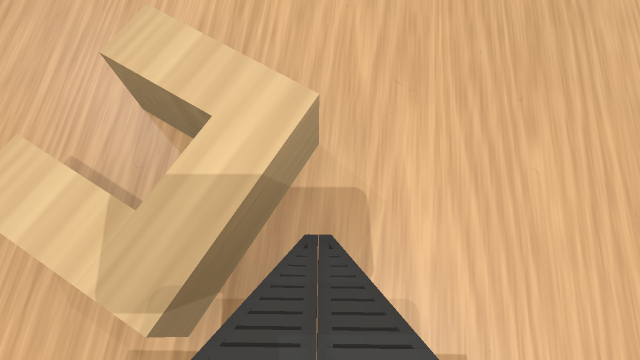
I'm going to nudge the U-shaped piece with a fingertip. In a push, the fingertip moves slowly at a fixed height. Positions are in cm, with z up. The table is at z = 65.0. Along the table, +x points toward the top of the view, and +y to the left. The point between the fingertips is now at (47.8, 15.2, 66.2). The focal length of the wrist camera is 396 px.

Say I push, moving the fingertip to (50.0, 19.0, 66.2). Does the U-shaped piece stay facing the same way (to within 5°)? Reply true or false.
true
